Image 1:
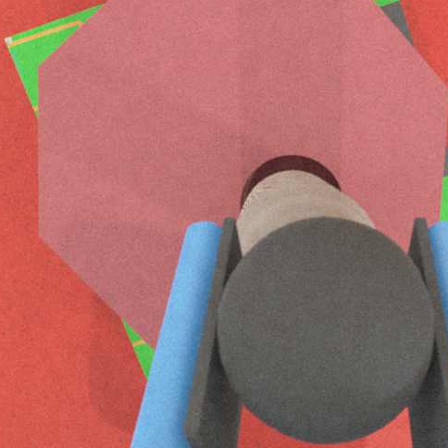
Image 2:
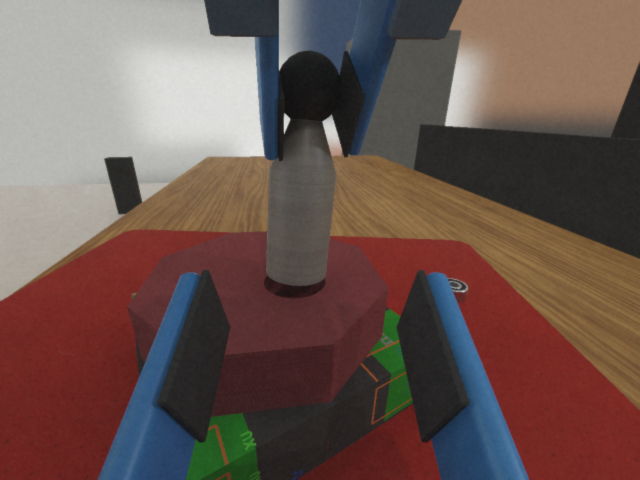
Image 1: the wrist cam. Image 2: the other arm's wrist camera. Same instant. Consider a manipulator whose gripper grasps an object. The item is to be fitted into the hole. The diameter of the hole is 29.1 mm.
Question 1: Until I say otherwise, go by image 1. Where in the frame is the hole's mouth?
[292, 206]

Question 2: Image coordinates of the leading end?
[292, 221]

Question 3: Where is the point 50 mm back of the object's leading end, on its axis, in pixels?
[308, 268]

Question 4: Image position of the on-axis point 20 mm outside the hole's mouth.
[289, 220]

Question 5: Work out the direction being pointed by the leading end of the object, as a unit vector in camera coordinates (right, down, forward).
[-0.12, -0.06, 0.99]

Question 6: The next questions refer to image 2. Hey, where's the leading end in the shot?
[296, 272]

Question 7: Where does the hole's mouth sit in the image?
[294, 280]

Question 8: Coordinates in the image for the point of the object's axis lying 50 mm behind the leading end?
[303, 159]

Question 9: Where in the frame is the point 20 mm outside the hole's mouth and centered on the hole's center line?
[294, 242]

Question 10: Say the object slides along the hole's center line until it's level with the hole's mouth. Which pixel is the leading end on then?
[296, 284]

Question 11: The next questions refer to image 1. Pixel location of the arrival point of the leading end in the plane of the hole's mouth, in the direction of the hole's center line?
[293, 216]

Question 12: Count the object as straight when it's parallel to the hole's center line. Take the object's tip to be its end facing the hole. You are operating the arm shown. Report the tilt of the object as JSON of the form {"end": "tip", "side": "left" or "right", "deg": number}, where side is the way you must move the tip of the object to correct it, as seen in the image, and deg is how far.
{"end": "tip", "side": "right", "deg": 4.5}

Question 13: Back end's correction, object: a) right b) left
b

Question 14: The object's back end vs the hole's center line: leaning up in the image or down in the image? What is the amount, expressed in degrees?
up, 2.4 degrees

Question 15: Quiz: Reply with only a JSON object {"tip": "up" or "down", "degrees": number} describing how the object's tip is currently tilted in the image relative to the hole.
{"tip": "down", "degrees": 2.4}

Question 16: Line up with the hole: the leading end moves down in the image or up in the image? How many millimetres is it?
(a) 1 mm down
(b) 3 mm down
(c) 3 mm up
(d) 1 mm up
c
